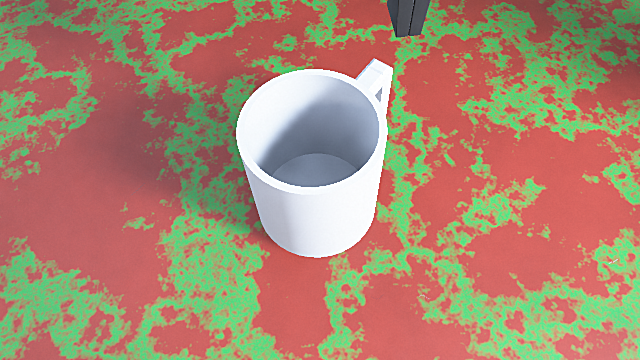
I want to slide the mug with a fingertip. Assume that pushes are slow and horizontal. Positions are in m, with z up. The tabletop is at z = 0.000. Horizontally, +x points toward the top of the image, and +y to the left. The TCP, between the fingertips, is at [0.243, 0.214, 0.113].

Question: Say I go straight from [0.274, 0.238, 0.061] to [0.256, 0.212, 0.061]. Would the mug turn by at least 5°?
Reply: Yes.
